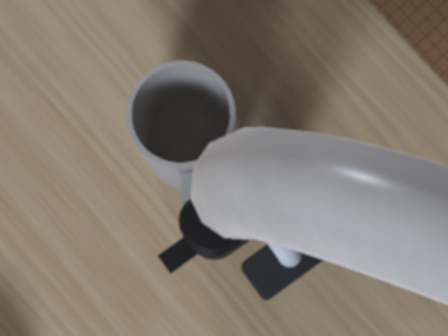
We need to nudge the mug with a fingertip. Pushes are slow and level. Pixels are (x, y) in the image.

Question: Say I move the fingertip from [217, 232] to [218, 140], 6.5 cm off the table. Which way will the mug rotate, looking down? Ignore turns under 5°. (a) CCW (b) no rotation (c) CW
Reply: a
